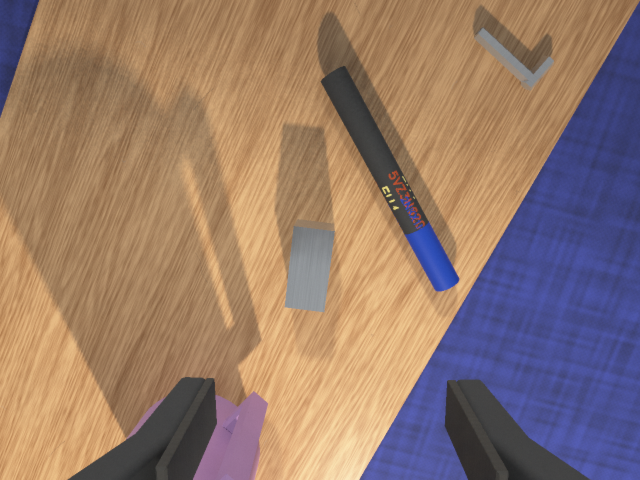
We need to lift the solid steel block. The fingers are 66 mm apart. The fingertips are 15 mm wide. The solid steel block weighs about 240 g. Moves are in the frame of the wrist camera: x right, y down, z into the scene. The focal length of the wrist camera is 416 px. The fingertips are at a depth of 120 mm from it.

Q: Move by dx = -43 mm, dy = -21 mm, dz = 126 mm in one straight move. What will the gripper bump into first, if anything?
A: The solid steel block
